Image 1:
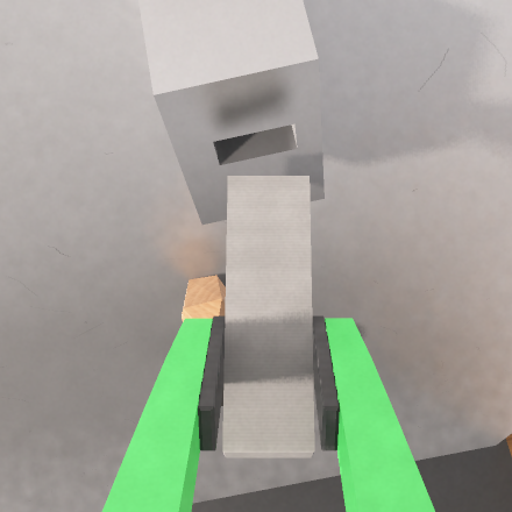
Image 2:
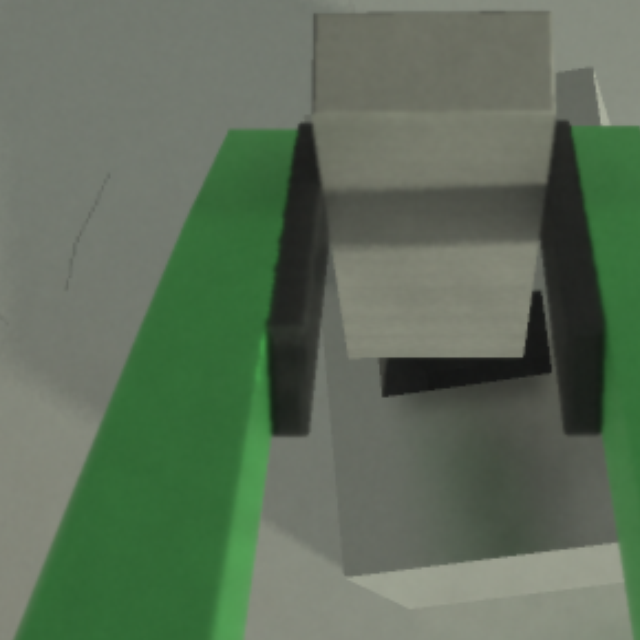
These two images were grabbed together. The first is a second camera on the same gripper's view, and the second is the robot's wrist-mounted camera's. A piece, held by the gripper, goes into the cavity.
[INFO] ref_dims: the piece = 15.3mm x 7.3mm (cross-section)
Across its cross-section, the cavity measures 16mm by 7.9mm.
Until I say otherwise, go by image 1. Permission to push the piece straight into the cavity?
No. Swing the piece's rear end 11 degrees to the right and 3 degrees toward the viewer, pivoting on its tip. Twist it 5 degrees anticlockwise, as seen from its rear end. Shift the piece 1 mm to the left. Then slide it straight in.
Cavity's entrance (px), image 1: (256, 145)
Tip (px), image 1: (268, 184)
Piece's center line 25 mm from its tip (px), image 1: (268, 308)
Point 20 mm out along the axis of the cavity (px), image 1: (275, 233)
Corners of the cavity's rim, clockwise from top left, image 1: (212, 141), (294, 123), (297, 148), (219, 165)
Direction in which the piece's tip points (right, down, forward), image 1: [0.00, -0.96, 0.29]
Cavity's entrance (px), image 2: (461, 343)
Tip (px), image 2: (435, 318)
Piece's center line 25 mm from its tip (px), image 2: (434, 215)
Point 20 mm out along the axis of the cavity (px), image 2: (420, 289)
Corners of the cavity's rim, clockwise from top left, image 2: (374, 314), (541, 289), (552, 373), (382, 397)
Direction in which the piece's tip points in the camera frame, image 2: [0.02, 0.39, 0.92]
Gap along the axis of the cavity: 9 mm
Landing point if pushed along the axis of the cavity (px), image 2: (453, 342)
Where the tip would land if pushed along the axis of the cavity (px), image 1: (260, 145)
